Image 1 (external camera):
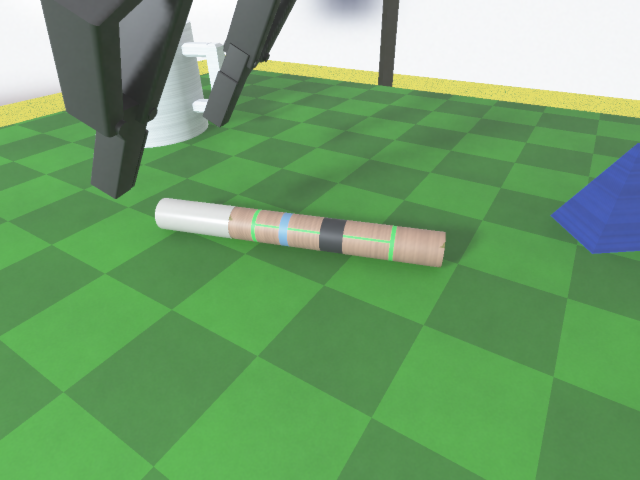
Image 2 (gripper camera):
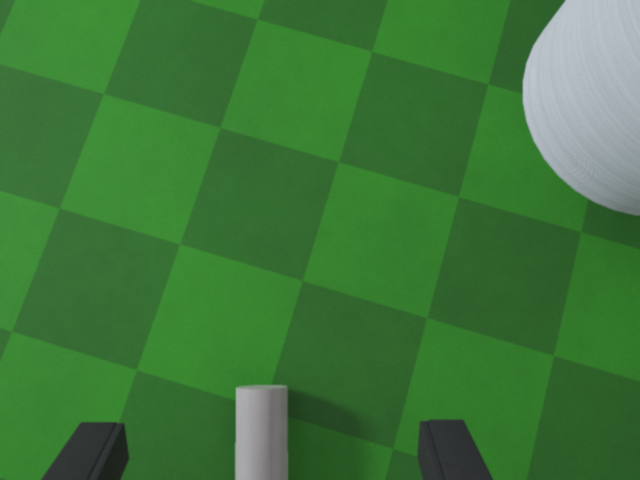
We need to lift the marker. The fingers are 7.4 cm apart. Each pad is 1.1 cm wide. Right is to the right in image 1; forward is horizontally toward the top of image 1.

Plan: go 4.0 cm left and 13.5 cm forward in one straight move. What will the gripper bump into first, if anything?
The mug
